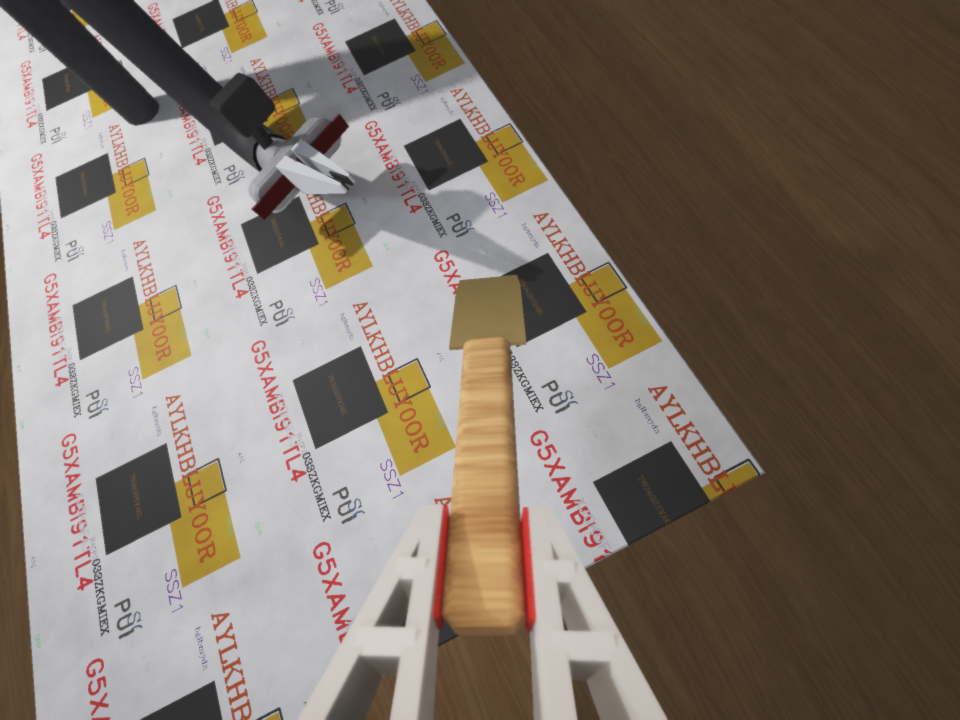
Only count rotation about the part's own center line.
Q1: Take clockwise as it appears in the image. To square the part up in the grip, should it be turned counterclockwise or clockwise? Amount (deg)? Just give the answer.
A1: Clockwise, 6.4°

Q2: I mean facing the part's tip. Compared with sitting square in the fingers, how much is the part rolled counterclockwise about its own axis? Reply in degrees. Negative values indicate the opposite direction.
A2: -6.4
